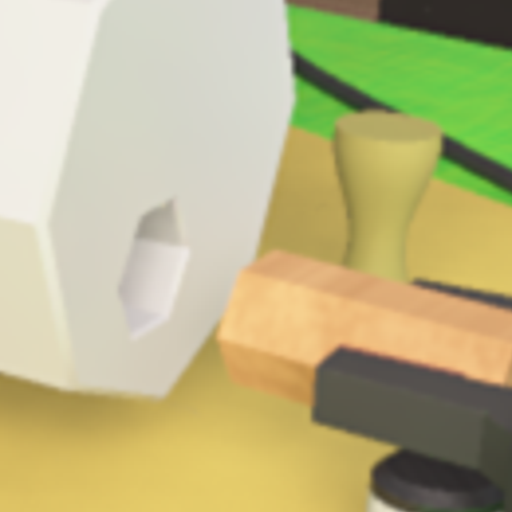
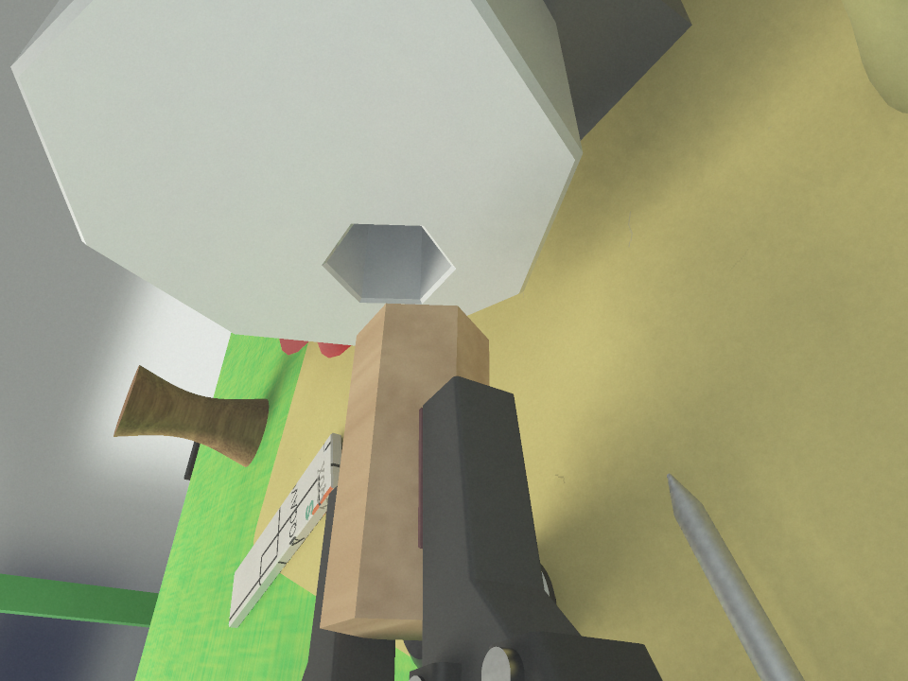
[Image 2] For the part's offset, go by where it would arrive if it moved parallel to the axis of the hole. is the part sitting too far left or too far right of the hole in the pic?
too far right
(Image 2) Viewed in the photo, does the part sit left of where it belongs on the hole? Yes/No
No
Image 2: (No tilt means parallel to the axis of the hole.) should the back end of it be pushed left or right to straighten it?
right
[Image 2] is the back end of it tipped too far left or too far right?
left
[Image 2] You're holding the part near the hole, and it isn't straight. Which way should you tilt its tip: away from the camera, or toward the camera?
away
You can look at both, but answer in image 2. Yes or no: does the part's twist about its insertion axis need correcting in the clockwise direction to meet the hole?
Yes
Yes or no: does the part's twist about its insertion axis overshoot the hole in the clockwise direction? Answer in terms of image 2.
No
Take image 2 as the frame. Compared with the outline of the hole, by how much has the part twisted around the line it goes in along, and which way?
Anticlockwise, 2°.
